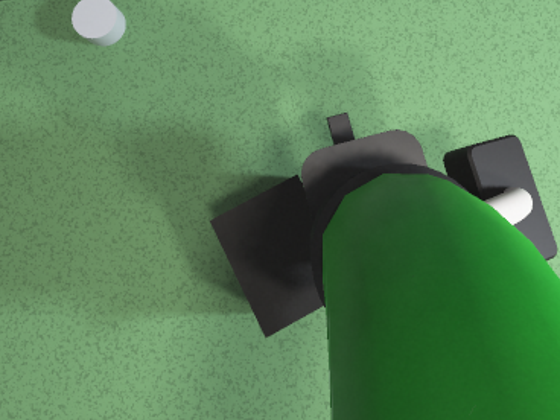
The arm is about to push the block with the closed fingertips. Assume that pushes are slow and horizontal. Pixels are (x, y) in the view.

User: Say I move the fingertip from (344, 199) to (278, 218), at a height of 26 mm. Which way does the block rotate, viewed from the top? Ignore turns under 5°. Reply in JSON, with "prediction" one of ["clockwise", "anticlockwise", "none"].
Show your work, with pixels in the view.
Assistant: In the view, it goes mostly left.
The center of mass is at (283, 248).
The push's line passes above the center of mass.
Pushing left, above the center of mass, turns it counterclockwise.
Answer: {"prediction": "anticlockwise"}
